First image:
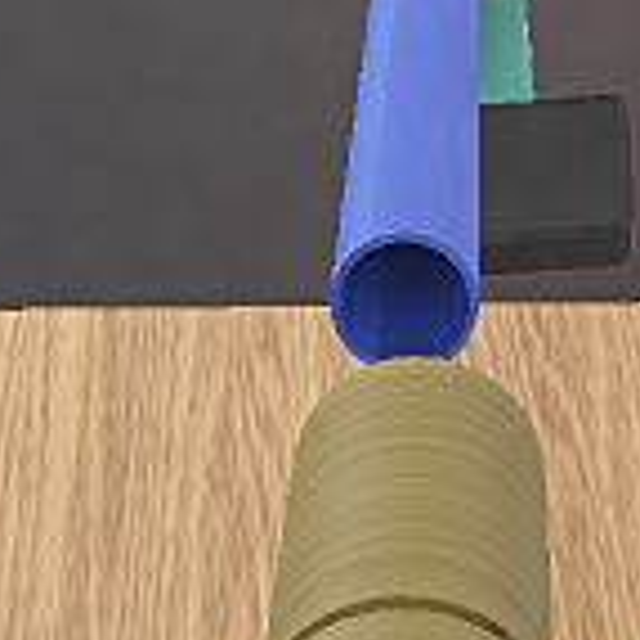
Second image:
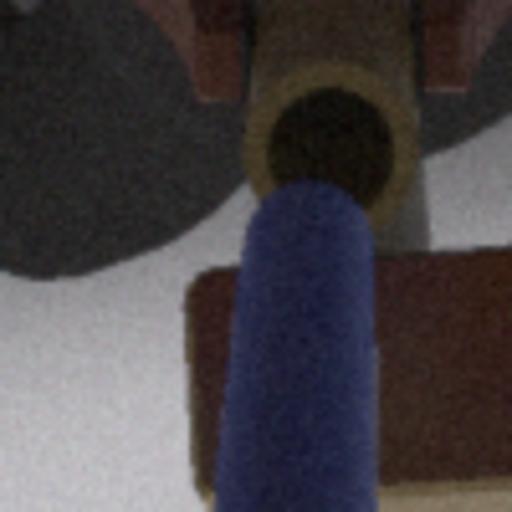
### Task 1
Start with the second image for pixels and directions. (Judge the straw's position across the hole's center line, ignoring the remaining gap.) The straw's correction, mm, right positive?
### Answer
2 mm

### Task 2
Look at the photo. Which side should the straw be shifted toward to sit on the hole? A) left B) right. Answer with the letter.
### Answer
B

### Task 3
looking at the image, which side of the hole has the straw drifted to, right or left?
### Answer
left
